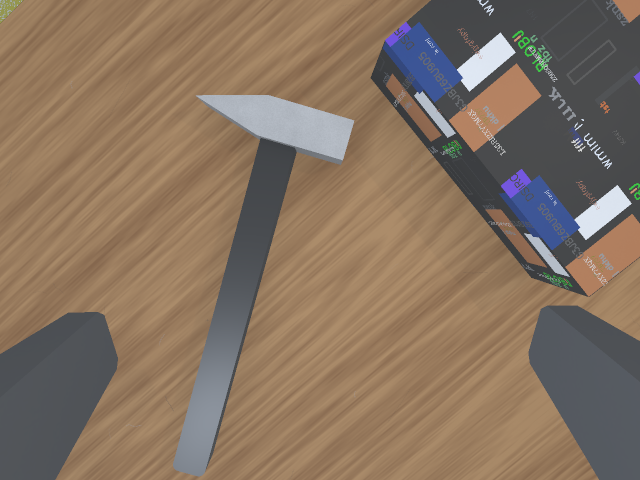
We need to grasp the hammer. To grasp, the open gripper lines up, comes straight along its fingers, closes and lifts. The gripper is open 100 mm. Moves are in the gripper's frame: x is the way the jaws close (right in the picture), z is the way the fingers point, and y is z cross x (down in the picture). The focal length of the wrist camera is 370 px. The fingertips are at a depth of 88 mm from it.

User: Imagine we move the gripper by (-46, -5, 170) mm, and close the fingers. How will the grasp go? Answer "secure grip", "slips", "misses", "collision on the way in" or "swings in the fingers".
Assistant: collision on the way in

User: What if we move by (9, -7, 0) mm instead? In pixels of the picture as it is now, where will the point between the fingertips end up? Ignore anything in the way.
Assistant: (360, 307)

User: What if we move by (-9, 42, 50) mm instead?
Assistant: (299, 336)
